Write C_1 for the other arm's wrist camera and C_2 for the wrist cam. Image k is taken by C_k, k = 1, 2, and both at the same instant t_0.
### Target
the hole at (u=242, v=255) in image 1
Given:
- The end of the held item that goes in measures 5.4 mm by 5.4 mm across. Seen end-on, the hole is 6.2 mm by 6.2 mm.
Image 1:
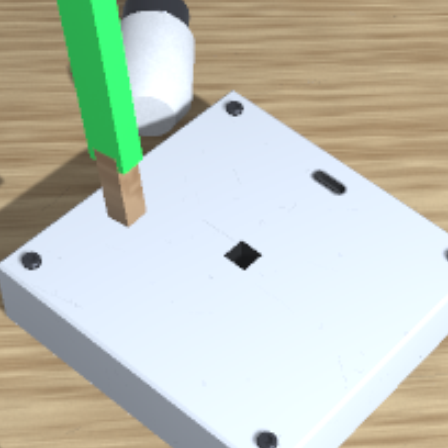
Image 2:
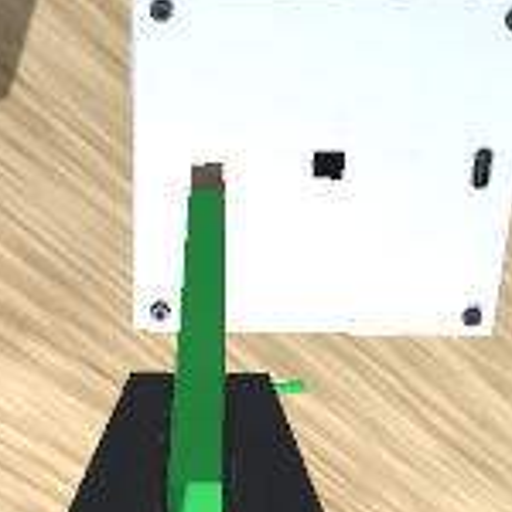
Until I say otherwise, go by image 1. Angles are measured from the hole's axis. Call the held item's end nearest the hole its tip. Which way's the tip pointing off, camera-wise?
Toward the camera.

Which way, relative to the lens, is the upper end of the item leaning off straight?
Away from the lens

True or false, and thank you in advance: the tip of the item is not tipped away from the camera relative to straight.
True

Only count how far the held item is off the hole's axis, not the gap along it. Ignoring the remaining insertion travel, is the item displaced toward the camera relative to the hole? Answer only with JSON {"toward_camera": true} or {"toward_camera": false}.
{"toward_camera": true}

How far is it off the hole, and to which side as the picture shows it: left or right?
24.0 mm to the left

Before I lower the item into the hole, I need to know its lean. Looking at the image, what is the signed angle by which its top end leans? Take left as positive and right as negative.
5.0°
